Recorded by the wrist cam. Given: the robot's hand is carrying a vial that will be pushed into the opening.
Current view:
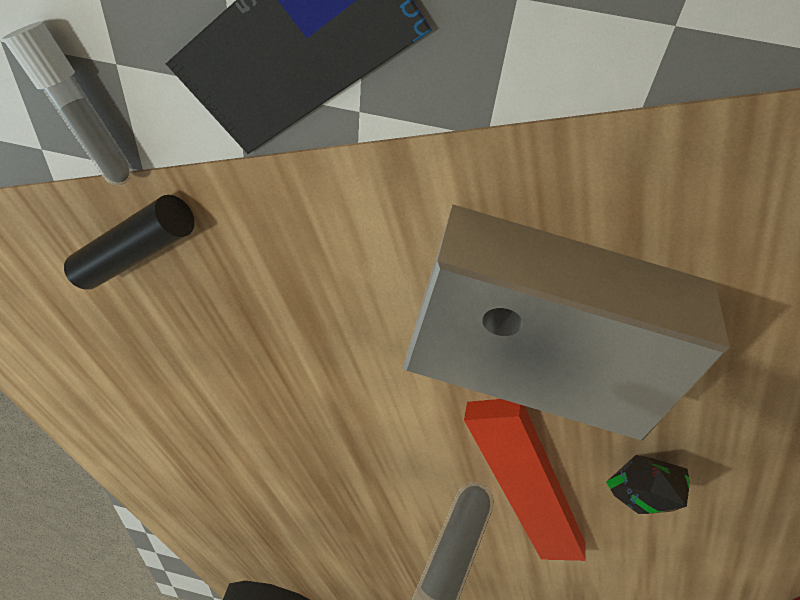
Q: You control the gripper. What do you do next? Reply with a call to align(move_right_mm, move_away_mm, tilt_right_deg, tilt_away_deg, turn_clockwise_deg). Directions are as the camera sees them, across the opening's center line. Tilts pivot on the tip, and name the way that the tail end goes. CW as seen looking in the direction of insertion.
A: align(-0.2, -8.6, 13, 0, 0)
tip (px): (481,486)
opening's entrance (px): (502,322)
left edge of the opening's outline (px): (482,319)
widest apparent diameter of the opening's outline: 40 px
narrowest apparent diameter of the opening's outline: 28 px
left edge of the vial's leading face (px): (472,482)
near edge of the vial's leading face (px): (481,481)
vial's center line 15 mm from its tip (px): (456,547)
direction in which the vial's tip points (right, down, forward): [0.42, -0.64, 0.65]
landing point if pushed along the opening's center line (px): (500,344)
